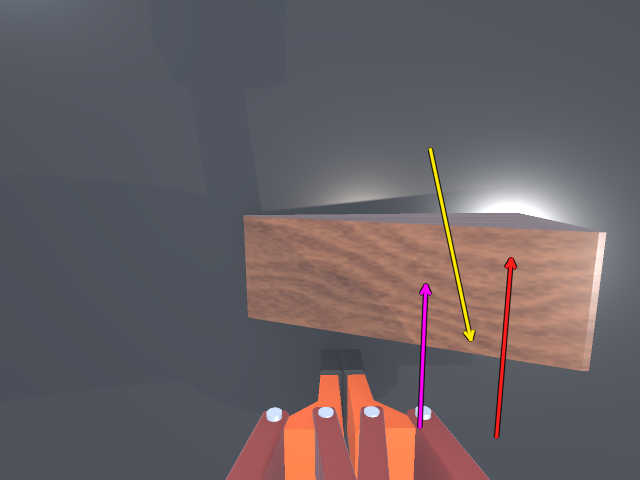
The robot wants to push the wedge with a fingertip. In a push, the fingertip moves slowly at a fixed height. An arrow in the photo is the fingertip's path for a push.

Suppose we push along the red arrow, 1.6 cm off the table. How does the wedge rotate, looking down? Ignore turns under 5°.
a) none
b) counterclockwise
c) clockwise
b
